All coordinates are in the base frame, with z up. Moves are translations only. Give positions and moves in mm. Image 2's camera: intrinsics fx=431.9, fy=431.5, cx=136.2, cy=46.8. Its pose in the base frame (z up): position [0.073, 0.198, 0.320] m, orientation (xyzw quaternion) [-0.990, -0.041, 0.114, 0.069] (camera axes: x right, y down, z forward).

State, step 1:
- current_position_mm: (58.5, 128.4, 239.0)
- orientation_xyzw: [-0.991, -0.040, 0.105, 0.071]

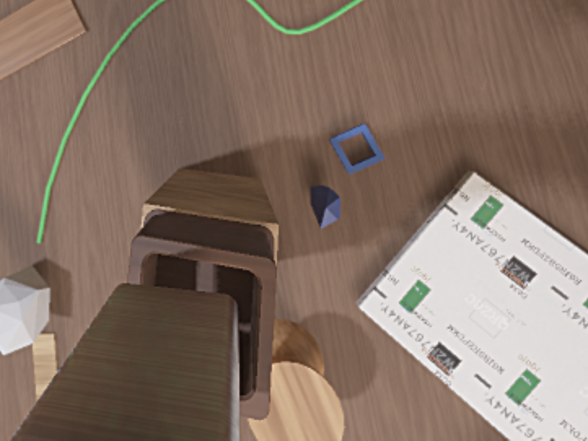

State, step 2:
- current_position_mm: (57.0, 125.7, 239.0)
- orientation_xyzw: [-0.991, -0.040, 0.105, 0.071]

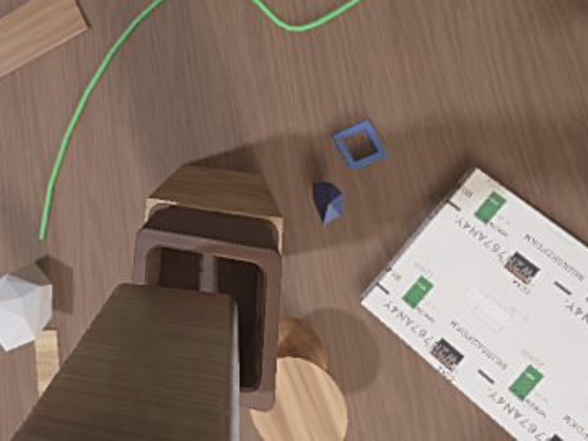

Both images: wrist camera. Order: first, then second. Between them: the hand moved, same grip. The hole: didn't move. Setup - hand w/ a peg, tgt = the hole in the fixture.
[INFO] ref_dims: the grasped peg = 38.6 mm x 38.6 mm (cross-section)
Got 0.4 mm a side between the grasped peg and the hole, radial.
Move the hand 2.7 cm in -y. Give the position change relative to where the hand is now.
(0.0, -27.0, 0.0)
